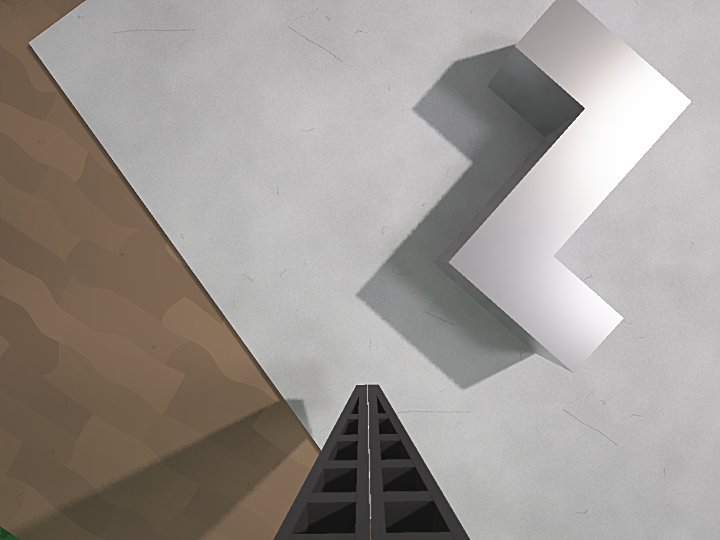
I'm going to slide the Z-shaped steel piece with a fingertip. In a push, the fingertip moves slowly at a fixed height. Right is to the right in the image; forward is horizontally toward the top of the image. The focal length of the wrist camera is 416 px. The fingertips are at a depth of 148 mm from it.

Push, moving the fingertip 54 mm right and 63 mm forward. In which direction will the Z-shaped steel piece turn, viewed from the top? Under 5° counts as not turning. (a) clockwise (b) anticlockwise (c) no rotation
c

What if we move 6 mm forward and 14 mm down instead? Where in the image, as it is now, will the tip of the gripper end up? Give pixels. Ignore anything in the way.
(367, 378)

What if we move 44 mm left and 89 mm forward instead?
(243, 157)
